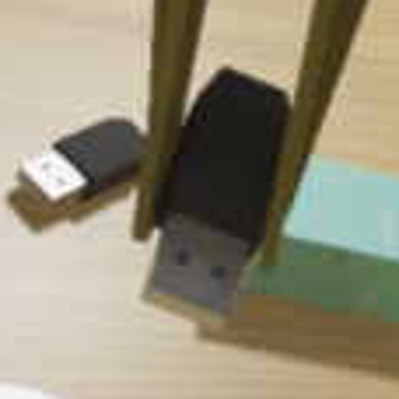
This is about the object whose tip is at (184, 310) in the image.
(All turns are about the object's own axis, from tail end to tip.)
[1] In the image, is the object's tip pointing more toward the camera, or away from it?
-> Toward
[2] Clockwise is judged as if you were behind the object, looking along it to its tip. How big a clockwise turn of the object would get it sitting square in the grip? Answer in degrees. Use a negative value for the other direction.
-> 15
